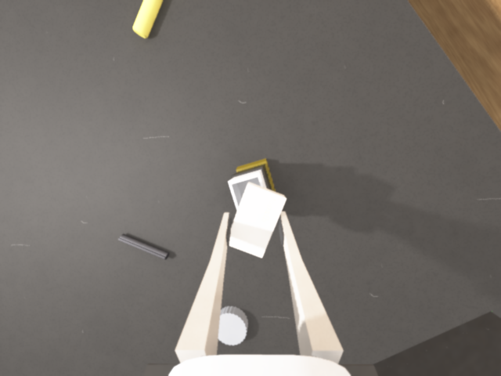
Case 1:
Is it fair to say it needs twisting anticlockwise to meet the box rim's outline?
Yes

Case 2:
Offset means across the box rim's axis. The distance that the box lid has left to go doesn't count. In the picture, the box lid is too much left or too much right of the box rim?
Too much right

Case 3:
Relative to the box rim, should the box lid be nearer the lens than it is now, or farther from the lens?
Nearer

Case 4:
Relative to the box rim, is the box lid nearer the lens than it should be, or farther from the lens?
Farther

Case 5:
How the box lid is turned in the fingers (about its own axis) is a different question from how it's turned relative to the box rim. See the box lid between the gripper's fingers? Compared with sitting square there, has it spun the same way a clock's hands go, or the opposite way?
It has spun the same way as a clock's hands, by 22°.
